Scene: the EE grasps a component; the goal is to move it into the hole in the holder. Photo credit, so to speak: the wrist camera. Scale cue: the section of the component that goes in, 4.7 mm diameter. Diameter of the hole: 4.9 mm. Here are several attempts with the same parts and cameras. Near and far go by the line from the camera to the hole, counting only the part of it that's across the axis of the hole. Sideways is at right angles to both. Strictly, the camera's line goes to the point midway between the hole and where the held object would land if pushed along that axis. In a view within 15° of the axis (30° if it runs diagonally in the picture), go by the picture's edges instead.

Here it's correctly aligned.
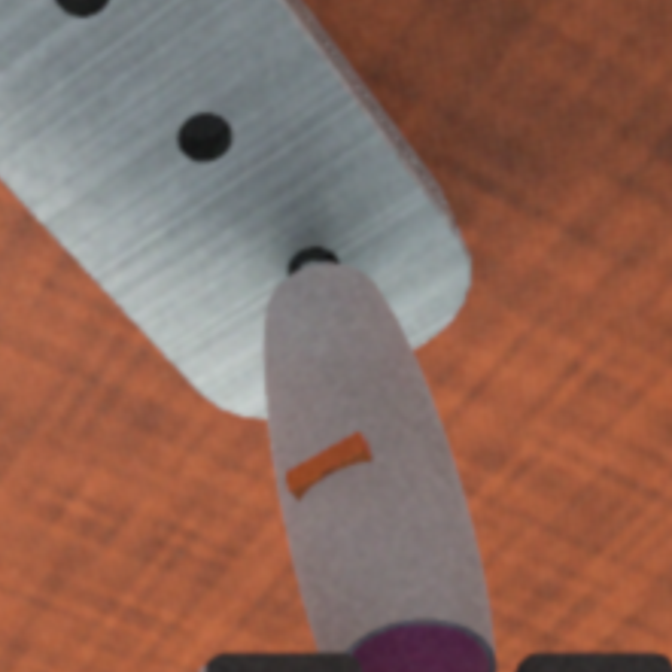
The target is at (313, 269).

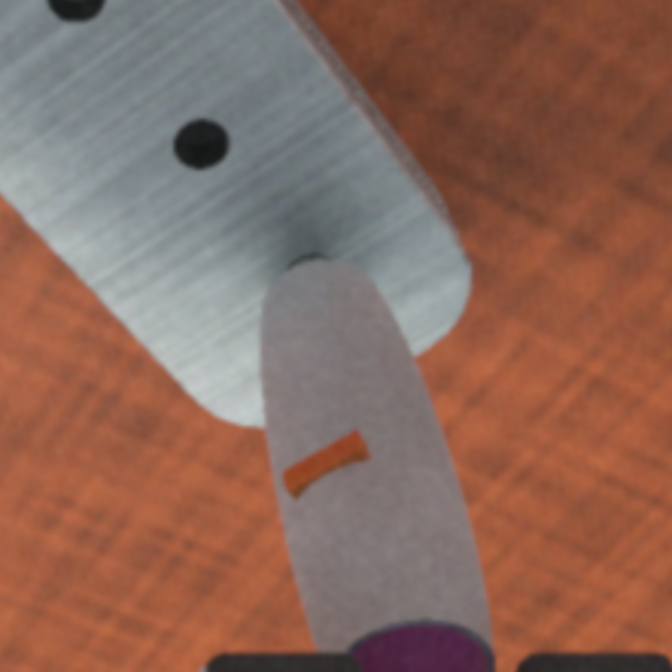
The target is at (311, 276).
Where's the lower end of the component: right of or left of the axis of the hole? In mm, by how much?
0.0 mm
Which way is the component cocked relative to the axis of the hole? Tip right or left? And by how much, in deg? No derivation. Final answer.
0 degrees
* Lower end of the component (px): (312, 276)
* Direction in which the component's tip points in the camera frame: [-0.01, -0.56, 0.83]
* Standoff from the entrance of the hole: 0.2 mm

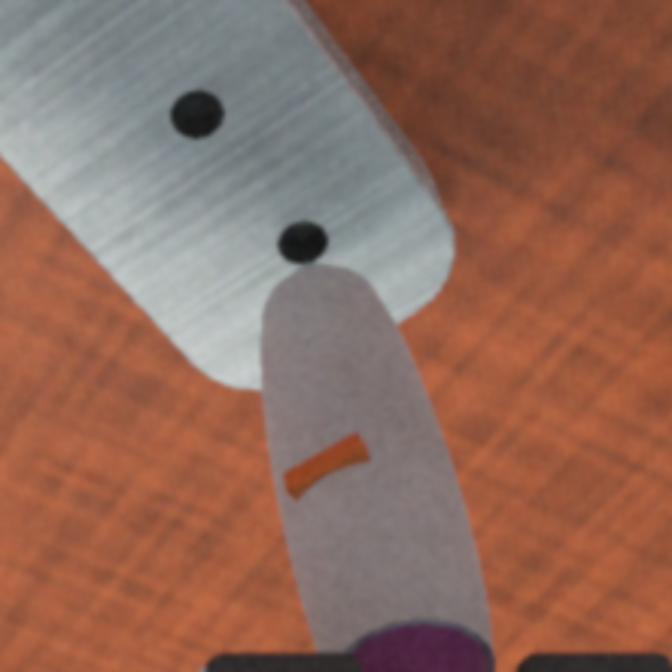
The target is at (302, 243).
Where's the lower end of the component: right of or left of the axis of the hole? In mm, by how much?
0.0 mm
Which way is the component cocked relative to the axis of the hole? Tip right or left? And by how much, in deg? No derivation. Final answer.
0 degrees
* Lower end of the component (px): (312, 282)
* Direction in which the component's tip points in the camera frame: [-0.01, -0.55, 0.84]
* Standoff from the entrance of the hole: 7.2 mm

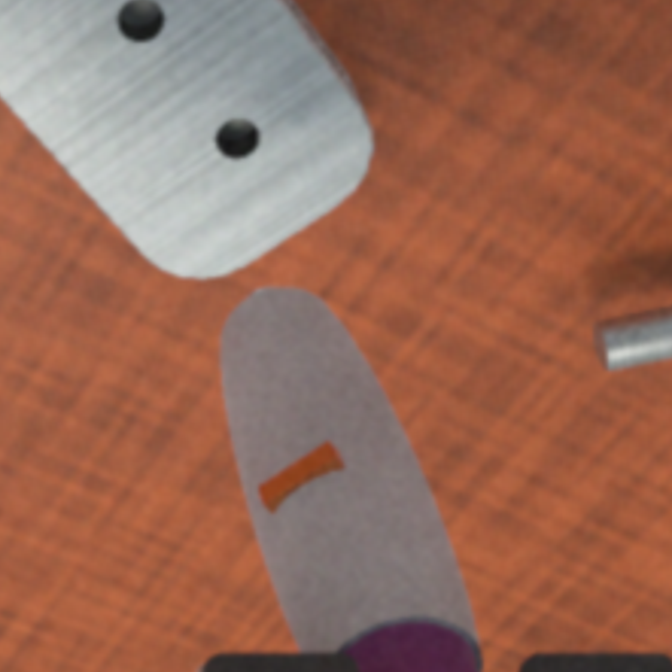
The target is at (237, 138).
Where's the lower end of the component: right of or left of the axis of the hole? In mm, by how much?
1.1 mm left
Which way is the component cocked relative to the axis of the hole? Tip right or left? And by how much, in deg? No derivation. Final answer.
4 degrees left
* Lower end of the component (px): (267, 307)
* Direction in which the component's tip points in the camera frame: [-0.08, -0.50, 0.86]
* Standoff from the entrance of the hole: 27.7 mm

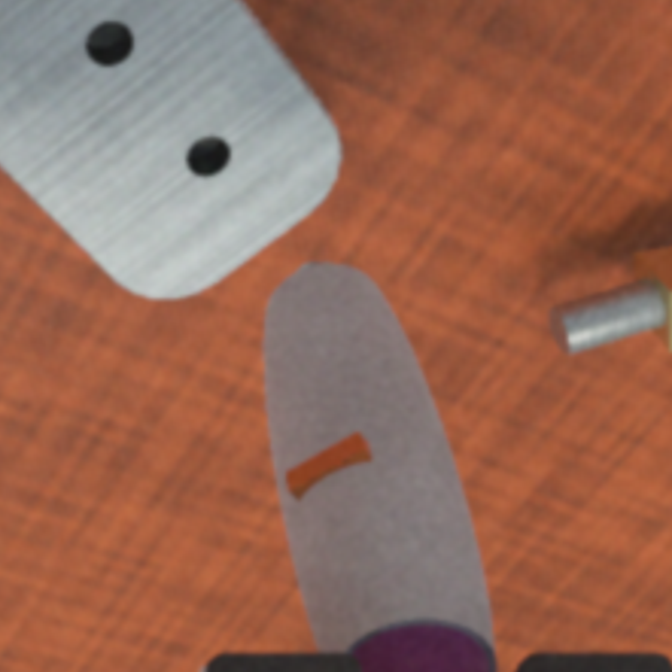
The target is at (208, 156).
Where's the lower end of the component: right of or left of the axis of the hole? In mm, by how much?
3.6 mm right
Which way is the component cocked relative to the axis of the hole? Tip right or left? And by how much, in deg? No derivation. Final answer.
9 degrees right
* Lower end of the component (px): (316, 281)
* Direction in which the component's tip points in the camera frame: [0.00, -0.55, 0.84]
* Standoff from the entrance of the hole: 24.7 mm

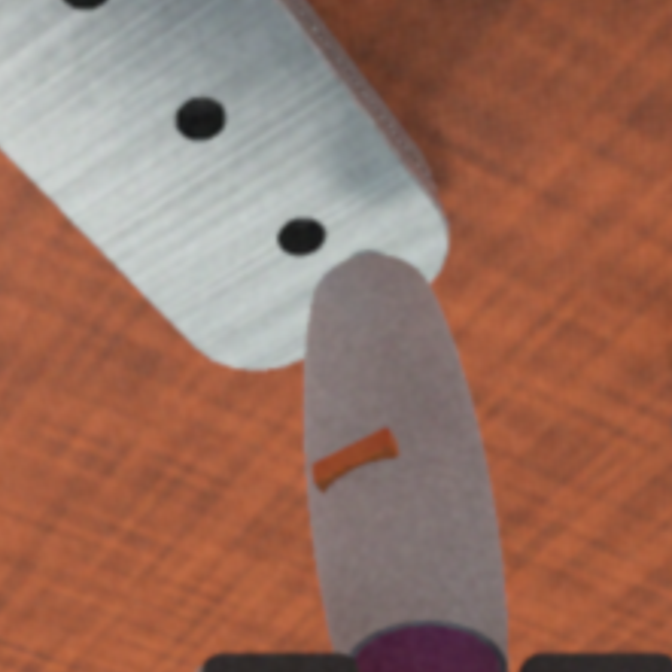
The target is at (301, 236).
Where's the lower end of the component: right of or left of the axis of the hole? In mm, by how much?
5.3 mm right
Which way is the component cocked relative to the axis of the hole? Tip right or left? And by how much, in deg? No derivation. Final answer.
4 degrees right
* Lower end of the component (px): (366, 270)
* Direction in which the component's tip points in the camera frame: [0.08, -0.57, 0.82]
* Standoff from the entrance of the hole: 11.2 mm

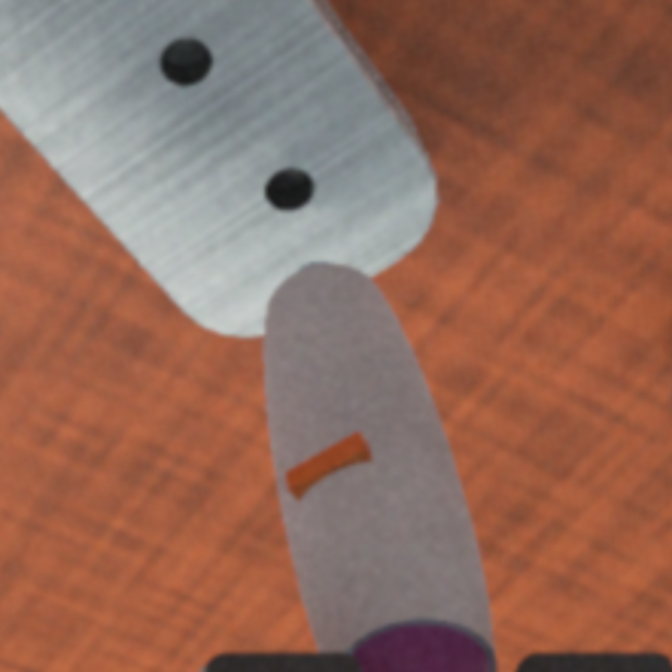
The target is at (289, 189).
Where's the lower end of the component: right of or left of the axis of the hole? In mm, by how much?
0.4 mm right
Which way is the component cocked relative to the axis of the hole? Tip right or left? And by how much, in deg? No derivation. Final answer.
0 degrees
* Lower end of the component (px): (316, 281)
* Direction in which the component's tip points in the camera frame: [0.00, -0.55, 0.84]
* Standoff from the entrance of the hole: 13.0 mm

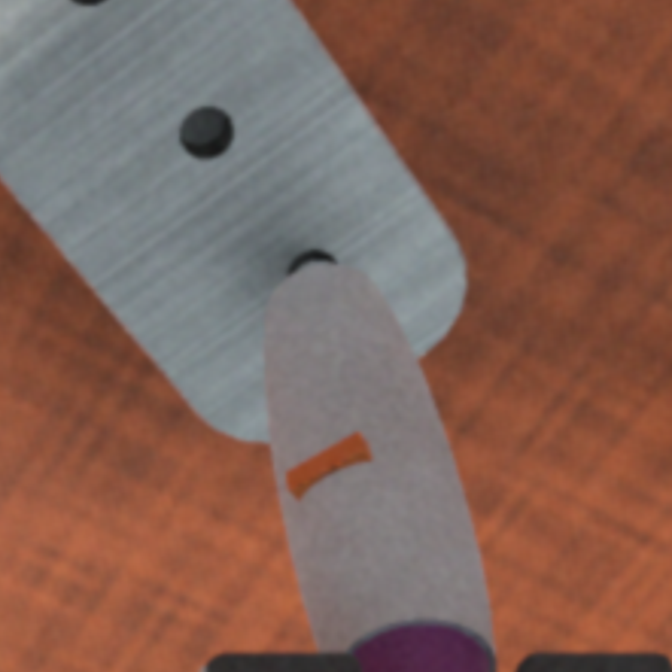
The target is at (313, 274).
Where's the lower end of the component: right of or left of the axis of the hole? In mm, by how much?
0.0 mm
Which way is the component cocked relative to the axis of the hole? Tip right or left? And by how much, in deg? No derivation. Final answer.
9 degrees right
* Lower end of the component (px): (316, 281)
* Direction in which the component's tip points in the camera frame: [0.00, -0.55, 0.84]
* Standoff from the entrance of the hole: 1.6 mm
